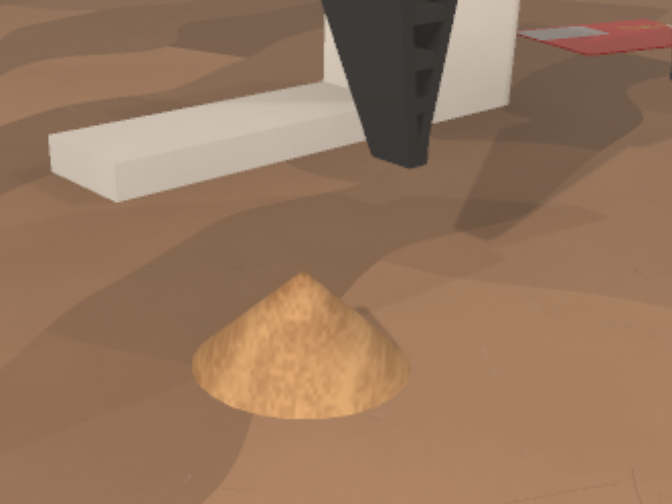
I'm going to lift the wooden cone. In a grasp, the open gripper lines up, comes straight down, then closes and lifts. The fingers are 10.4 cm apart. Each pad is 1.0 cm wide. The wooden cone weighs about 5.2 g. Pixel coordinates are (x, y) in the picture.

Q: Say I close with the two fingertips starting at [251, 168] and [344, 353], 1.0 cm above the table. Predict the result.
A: It slips out of the fingers as they lift.
